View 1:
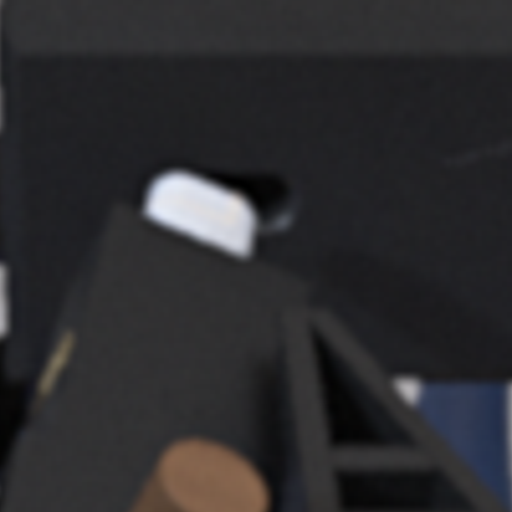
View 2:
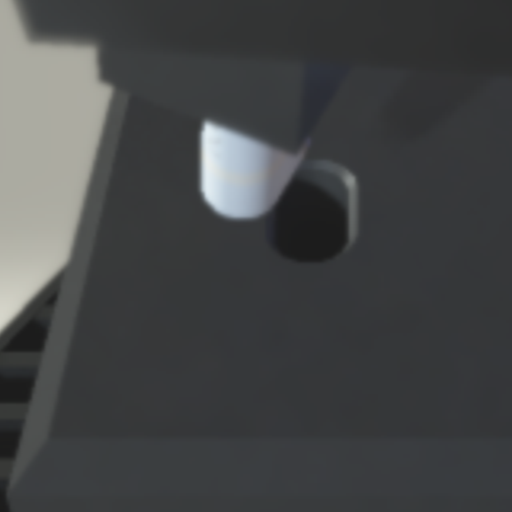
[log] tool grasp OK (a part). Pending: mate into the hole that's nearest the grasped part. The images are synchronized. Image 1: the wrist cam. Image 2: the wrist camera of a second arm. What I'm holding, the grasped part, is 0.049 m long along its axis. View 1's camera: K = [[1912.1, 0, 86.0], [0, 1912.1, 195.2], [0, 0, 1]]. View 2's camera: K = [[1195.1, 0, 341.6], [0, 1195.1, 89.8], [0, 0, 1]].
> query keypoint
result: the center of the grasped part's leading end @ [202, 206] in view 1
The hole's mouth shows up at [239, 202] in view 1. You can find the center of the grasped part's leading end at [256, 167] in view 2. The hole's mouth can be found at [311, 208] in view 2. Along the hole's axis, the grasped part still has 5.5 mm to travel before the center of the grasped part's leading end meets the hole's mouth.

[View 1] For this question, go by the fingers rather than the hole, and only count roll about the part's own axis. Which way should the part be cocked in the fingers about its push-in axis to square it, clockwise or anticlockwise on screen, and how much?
anticlockwise, 22°
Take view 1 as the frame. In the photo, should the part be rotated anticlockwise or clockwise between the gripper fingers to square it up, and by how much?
It should be rotated 22° anticlockwise between the fingers.
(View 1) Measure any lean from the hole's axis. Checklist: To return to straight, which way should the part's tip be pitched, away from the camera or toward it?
The tip should be pitched 4° away from the camera.
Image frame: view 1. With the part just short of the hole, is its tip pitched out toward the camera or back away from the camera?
Out toward the camera
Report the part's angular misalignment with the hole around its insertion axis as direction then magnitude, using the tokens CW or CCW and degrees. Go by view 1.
CW 23
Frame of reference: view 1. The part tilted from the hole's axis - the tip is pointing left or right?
Right
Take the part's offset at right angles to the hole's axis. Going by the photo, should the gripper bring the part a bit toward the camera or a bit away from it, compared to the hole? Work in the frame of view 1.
A bit away from the camera, 3.0 mm.
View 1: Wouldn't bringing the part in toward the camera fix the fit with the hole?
No
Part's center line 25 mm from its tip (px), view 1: [152, 446]
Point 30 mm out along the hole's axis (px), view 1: [265, 453]
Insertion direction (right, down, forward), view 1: [0.02, -0.49, 0.87]
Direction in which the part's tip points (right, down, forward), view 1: [0.17, -0.56, 0.81]
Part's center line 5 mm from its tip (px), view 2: [260, 100]
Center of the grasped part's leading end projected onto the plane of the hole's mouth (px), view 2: [261, 244]
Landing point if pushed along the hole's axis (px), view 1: [199, 169]
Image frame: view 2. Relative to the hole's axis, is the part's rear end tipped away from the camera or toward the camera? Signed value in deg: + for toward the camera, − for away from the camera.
9
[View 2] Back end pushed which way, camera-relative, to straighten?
Away from the camera.
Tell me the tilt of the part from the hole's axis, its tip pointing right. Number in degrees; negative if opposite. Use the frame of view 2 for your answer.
-4
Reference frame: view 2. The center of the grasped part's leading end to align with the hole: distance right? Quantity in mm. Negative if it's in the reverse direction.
2.9
